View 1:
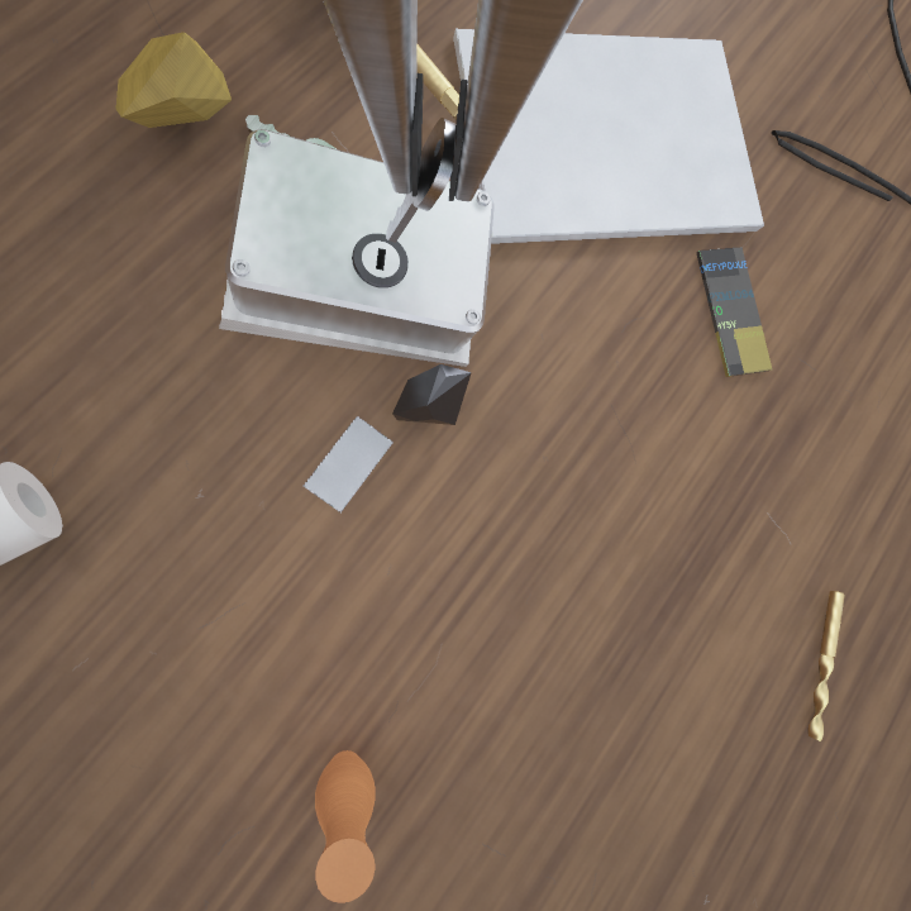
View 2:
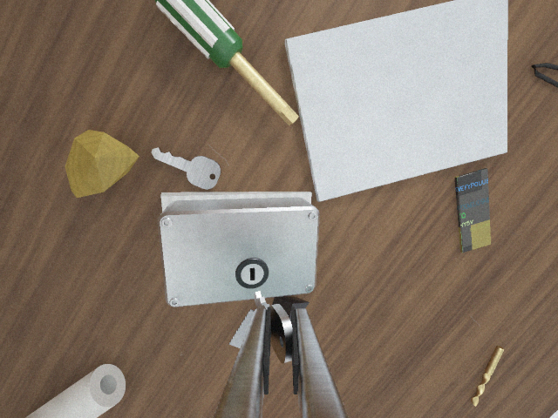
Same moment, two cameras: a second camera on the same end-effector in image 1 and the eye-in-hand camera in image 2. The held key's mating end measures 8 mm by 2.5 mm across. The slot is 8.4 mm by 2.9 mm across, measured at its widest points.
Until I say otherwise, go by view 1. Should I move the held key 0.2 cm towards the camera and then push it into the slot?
No. That move goes the wrong way. Tilt the held key's tail end 9.0° left and 7.5° towards the camera, pivoting on its tip. Shift the held key 0.2 cm away from the camera. Then push it straight in.
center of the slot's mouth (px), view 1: (380, 259)
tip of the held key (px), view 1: (389, 236)
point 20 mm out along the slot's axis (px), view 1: (390, 230)
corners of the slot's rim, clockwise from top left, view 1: (378, 247), (386, 249), (383, 270), (375, 269)
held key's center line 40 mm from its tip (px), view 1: (442, 152)
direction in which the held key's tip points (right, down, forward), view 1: [-0.45, 0.20, 0.87]
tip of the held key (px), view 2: (256, 295)
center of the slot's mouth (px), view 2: (252, 274)
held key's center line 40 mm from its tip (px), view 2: (284, 339)
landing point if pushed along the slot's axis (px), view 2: (252, 276)
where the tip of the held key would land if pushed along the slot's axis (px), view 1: (380, 264)
